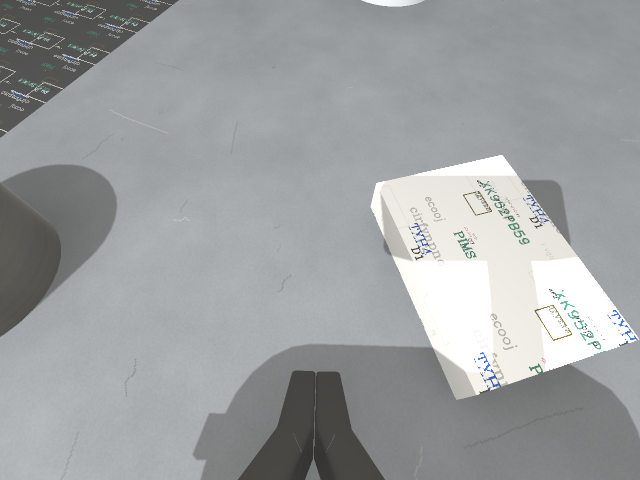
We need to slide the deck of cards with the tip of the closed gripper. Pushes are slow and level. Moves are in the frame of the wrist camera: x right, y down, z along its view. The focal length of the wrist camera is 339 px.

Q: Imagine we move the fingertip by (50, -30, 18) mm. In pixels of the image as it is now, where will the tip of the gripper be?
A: (449, 287)

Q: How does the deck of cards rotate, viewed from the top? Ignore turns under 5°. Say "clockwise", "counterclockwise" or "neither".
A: neither
